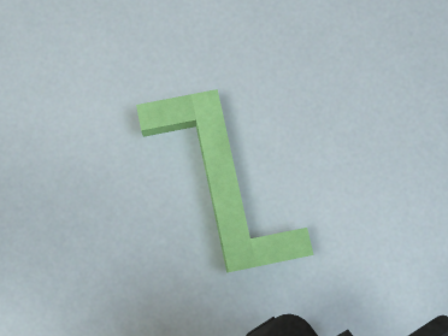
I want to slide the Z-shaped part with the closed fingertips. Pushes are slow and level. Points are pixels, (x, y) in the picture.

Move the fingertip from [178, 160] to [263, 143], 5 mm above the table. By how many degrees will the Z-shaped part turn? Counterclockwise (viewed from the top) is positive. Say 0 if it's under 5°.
-35
